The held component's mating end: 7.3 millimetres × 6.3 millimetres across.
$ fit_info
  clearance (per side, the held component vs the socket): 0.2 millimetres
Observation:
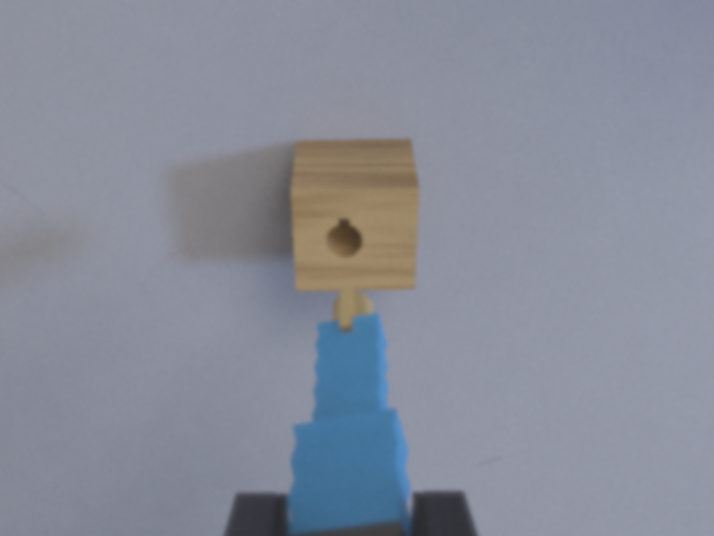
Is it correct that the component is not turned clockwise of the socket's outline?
Yes
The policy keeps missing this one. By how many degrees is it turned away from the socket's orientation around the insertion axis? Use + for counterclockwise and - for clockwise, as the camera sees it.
13°
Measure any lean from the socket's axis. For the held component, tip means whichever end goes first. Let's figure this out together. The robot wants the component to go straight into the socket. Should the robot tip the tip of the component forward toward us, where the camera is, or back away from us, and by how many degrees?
Back away from us, 9 degrees.
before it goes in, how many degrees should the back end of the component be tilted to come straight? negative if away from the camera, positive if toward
+9°
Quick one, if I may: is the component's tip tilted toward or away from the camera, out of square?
Toward
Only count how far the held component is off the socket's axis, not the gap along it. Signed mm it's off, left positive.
-1.3 mm
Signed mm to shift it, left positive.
1.3 mm
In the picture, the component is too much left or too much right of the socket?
Too much right
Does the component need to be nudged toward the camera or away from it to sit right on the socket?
Away from it
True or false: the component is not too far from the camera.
True
